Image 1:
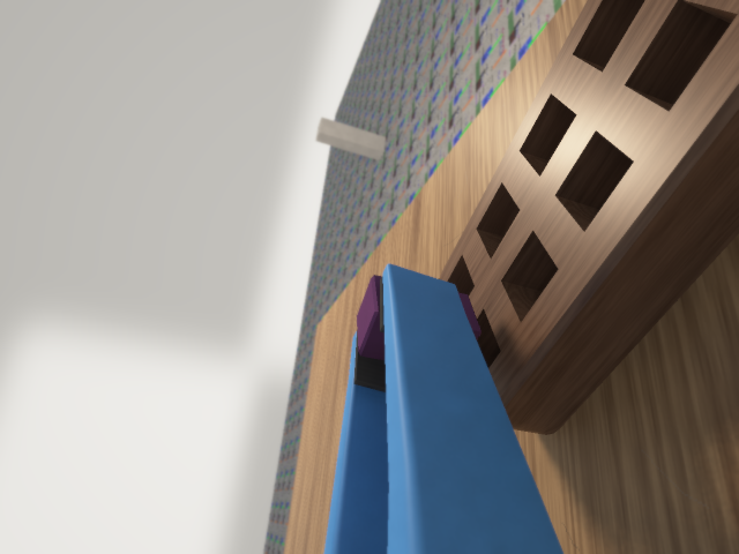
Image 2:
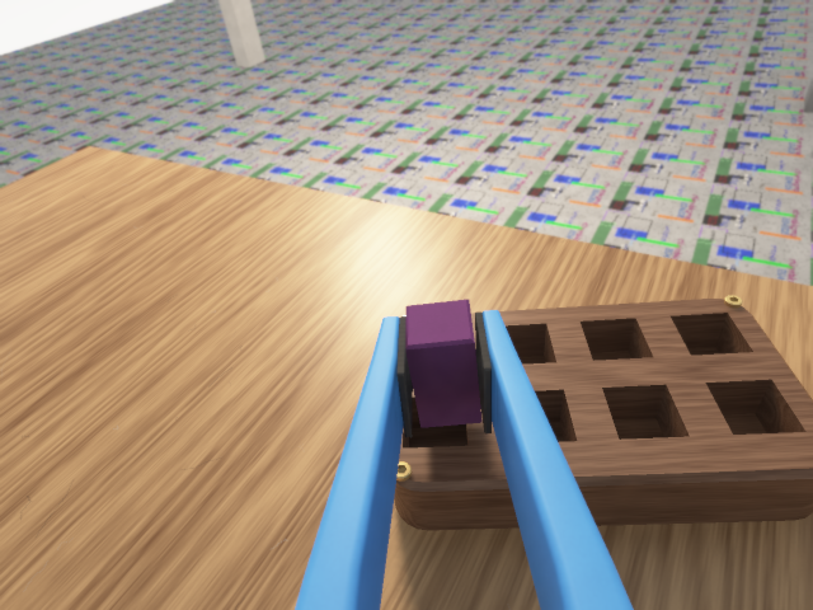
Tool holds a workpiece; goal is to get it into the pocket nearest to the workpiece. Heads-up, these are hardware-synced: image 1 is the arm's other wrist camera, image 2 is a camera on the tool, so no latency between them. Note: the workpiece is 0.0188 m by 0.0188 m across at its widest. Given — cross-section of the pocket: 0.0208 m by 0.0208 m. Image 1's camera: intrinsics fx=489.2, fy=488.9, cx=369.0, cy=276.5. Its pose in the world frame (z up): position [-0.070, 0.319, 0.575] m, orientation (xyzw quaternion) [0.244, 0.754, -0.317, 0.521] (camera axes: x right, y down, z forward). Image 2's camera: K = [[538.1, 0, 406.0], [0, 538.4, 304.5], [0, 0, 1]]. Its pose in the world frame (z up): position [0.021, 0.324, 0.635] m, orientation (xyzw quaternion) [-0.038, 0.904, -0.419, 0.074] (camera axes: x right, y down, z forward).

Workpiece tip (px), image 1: (465, 333)
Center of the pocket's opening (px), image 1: (477, 350)
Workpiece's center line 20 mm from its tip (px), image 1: (409, 322)
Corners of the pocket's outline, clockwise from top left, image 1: (483, 308), (500, 351), (471, 393), (457, 349)
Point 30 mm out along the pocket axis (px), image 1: (396, 333)
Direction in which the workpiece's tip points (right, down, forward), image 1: [0.95, 0.20, 0.22]
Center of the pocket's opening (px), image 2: (434, 420)
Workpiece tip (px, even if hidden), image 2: (450, 403)
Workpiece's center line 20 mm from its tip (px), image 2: (443, 359)
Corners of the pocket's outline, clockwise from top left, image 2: (404, 397), (464, 394), (468, 445), (402, 448)
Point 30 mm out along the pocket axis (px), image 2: (427, 356)
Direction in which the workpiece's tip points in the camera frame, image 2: [0.14, 0.77, 0.62]
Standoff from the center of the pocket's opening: 7.4 mm
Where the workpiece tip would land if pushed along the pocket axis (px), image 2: (451, 418)
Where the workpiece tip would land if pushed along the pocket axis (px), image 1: (484, 337)

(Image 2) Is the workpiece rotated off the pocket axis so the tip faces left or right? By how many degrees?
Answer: 2.4° right

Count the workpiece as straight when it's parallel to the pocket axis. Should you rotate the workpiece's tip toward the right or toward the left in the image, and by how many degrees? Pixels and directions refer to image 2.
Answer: Toward the left, 2.4°

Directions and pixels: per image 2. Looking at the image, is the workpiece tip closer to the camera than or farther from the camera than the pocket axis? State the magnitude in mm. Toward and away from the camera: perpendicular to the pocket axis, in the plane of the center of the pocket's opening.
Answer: 0.3 mm farther

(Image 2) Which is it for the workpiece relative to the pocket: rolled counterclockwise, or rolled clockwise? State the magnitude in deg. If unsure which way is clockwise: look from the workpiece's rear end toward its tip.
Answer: 1.0° counterclockwise

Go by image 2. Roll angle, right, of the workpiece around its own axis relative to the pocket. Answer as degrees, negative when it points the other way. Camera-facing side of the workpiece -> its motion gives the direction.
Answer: 1.0

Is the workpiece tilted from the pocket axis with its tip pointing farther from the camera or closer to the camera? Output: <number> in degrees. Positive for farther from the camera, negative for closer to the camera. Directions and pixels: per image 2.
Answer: -1.3
